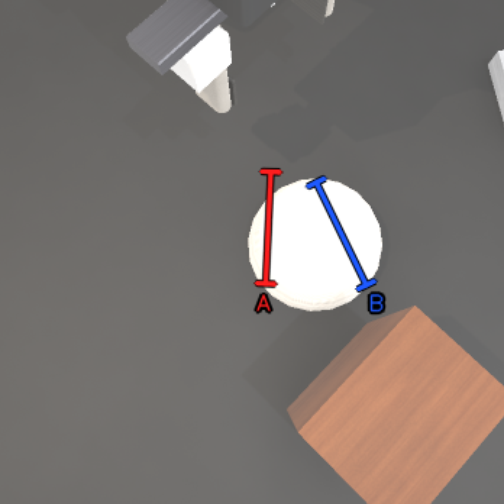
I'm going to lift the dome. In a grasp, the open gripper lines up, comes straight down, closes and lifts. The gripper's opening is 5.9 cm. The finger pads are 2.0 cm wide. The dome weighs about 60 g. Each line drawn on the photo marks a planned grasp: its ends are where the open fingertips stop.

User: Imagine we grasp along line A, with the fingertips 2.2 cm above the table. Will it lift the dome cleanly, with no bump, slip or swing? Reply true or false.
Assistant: false
